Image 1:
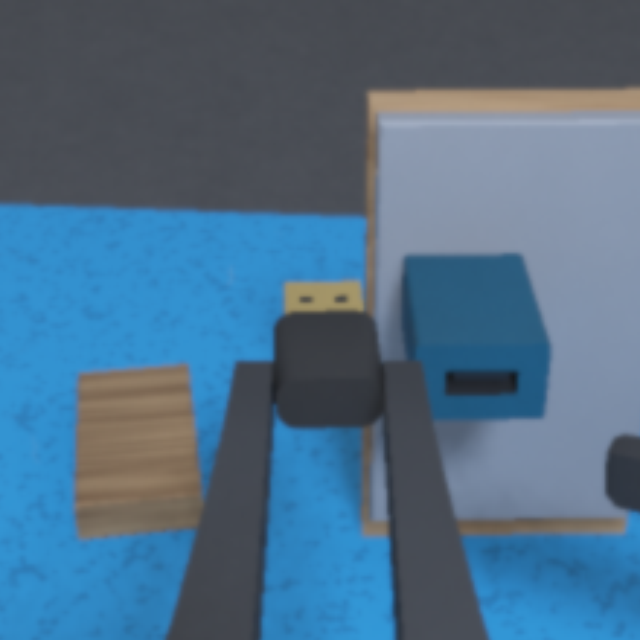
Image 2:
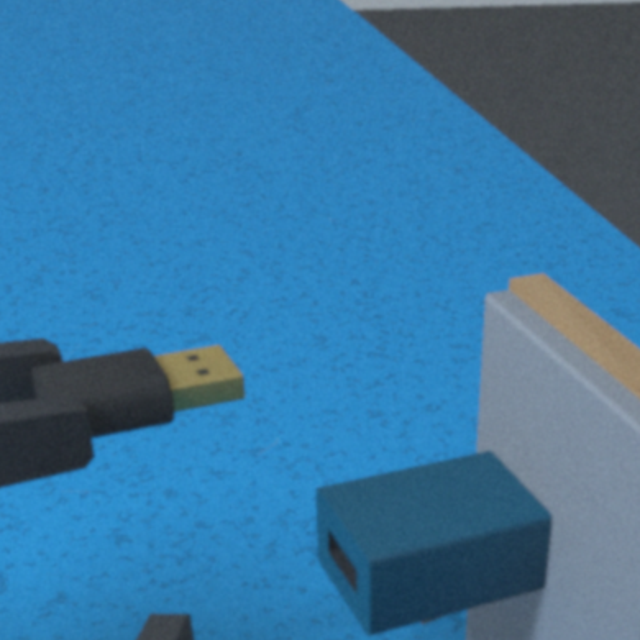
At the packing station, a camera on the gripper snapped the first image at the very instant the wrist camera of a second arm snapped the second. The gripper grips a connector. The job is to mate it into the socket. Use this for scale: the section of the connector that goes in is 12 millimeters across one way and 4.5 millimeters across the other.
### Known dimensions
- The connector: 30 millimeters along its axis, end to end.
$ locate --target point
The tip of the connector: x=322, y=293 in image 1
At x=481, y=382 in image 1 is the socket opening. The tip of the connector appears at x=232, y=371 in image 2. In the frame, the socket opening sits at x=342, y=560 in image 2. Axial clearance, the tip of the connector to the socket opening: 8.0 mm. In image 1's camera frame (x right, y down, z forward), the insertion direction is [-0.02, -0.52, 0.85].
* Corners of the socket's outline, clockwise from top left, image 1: x=445, y=370, x=519, y=370, x=516, y=394, x=444, y=395
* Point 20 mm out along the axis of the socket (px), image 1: x=496, y=453
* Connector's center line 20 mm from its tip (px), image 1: x=327, y=363
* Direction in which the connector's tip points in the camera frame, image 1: [-0.04, -0.52, 0.85]
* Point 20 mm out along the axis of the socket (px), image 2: x=222, y=589
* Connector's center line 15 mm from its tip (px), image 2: x=142, y=387
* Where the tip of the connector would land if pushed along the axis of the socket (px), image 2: x=279, y=363
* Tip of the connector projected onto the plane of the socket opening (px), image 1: x=321, y=269
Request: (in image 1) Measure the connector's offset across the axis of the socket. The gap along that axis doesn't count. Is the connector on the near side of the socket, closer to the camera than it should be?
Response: Yes
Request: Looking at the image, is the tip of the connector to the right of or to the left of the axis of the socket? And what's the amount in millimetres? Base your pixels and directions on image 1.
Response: 24 mm left
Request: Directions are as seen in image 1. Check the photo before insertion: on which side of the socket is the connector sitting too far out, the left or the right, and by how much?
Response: The left, 24 mm
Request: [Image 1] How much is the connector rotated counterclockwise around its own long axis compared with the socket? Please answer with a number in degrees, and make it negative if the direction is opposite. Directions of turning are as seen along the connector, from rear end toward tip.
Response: 0.0
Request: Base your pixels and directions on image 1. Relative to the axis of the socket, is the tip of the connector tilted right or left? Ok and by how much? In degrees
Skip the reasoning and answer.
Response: 1.2° left
